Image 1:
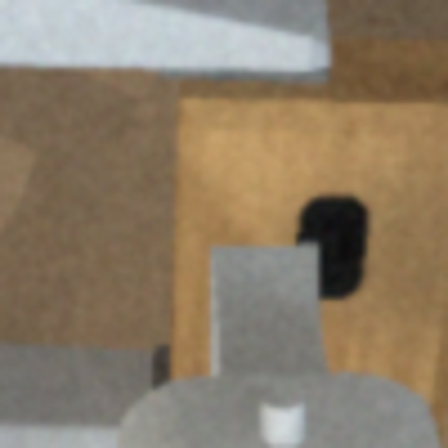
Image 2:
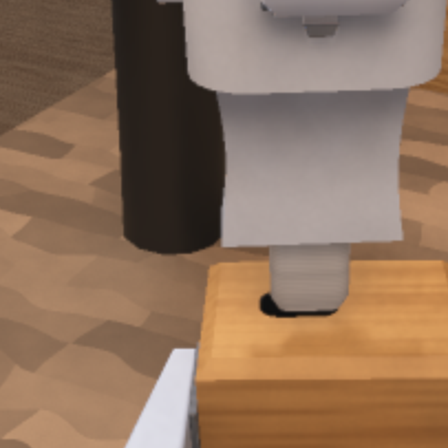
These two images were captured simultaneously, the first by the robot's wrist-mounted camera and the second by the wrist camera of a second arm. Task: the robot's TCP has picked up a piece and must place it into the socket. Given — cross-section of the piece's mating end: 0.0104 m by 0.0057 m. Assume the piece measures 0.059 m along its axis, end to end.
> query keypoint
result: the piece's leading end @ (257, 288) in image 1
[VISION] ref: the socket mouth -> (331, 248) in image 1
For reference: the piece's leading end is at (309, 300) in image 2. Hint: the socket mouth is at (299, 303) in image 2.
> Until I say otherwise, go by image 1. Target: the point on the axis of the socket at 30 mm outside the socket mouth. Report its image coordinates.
(357, 434)
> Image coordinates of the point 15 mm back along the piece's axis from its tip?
(264, 380)
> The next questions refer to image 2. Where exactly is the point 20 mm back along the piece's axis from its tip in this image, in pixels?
(310, 166)
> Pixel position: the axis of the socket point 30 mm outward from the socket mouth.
(298, 107)
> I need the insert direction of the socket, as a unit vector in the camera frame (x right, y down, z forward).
[0.02, 0.82, 0.57]
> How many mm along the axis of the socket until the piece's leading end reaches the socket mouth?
5.4 mm
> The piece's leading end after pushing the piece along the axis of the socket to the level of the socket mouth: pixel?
(309, 332)
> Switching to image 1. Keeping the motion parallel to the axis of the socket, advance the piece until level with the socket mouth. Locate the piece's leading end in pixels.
(255, 259)
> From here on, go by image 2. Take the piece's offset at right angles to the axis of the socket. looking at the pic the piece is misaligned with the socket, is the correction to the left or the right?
to the left
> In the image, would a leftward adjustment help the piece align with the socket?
Yes
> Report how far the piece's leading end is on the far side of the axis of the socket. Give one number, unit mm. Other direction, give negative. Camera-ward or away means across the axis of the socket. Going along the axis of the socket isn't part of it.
-7.0
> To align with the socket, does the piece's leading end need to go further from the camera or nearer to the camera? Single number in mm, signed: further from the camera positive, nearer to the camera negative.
7.0
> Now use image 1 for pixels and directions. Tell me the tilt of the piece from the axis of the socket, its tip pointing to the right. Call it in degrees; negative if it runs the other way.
0
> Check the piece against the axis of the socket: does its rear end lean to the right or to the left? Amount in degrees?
0°
